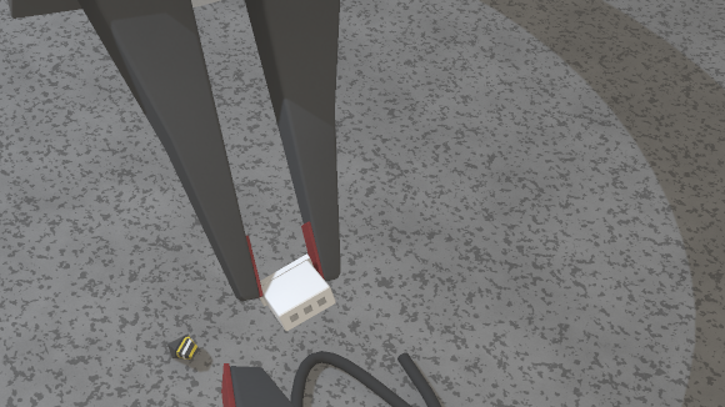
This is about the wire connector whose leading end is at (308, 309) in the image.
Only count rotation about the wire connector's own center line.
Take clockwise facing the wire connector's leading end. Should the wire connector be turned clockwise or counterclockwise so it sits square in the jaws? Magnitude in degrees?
21° clockwise

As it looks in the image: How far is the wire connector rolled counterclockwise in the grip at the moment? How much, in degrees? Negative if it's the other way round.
21

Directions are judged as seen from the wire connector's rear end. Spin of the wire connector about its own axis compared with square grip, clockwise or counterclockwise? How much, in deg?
21° clockwise
